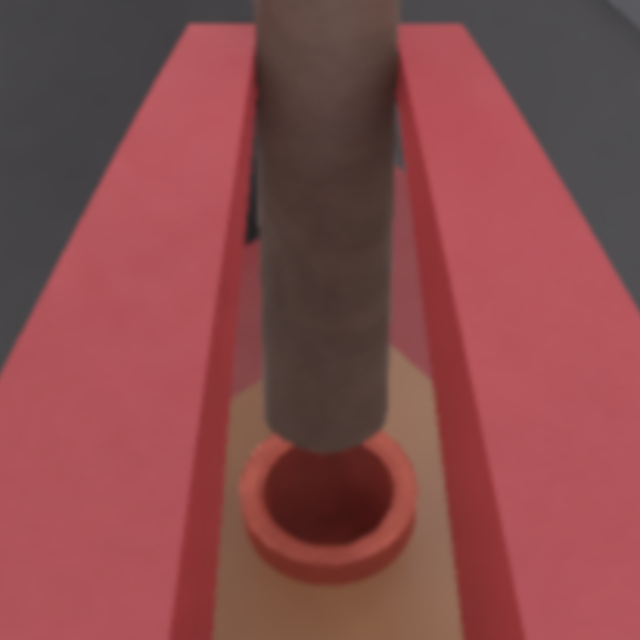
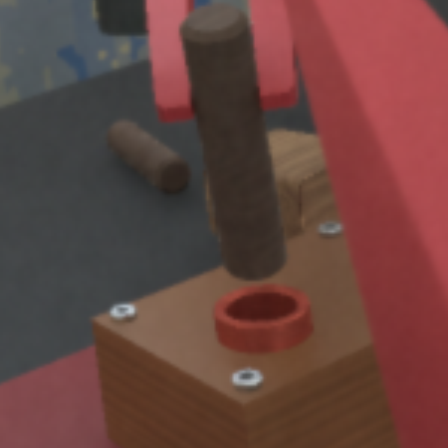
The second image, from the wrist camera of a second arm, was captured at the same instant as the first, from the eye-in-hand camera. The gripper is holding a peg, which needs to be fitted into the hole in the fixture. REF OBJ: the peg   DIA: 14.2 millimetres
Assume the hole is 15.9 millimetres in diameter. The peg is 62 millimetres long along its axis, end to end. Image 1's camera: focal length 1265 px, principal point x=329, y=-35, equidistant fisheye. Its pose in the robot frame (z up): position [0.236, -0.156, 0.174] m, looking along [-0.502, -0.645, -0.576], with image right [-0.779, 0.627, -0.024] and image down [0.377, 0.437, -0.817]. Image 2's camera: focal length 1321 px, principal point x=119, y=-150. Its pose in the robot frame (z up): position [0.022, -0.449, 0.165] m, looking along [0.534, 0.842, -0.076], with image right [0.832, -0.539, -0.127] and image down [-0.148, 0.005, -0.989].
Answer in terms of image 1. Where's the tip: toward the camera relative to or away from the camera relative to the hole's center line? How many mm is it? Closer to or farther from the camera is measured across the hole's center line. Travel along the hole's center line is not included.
3 mm away
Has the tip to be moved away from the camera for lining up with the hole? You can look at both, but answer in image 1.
No
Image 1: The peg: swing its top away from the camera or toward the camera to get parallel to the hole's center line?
Toward
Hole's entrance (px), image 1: x=328, y=486
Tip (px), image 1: x=325, y=423
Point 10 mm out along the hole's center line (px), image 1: x=326, y=442
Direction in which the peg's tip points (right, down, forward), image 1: [0.00, 0.95, 0.31]
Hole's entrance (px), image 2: x=261, y=303
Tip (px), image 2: x=256, y=264
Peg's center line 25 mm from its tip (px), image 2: x=239, y=169
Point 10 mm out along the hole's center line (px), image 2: x=255, y=260
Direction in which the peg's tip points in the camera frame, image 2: [0.18, 0.91, 0.37]
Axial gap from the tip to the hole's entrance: 10 mm
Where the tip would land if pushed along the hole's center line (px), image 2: x=261, y=309
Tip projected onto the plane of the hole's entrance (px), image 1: x=327, y=468
